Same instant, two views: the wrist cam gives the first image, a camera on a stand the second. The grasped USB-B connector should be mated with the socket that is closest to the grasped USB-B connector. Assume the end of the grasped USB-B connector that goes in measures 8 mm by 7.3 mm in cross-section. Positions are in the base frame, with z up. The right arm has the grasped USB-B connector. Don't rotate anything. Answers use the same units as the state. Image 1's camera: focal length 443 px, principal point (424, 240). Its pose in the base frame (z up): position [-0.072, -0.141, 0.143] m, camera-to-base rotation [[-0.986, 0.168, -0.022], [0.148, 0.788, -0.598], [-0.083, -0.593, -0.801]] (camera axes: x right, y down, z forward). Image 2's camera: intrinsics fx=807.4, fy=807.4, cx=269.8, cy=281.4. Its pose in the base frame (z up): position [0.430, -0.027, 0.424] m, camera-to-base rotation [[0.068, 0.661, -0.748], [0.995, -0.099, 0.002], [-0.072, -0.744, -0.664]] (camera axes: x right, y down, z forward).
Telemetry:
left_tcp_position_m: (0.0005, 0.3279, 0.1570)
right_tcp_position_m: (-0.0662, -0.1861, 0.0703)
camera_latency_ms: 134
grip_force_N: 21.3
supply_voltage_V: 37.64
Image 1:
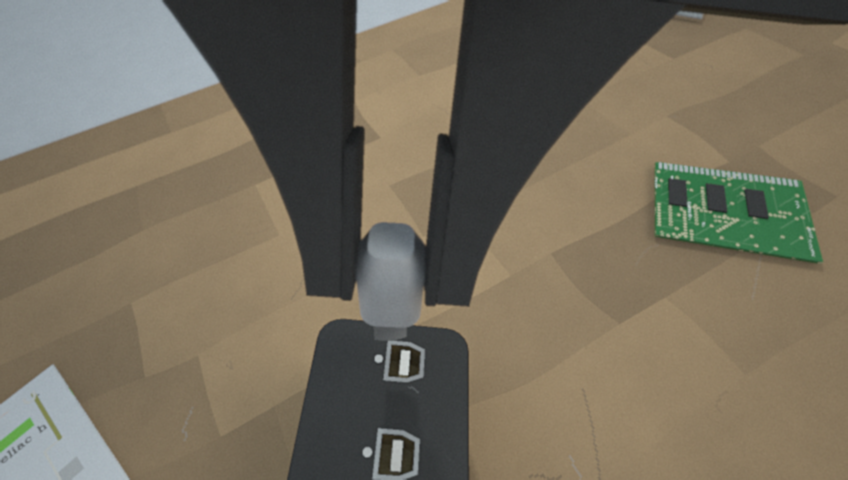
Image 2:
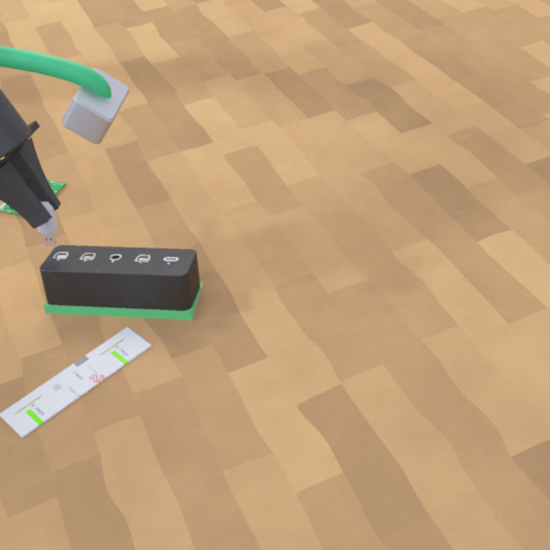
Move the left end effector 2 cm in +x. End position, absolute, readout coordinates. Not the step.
(0.0205, 0.3279, 0.1570)
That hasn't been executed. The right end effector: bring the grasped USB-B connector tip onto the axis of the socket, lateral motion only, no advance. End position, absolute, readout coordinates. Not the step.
(-0.0696, -0.1818, 0.0695)
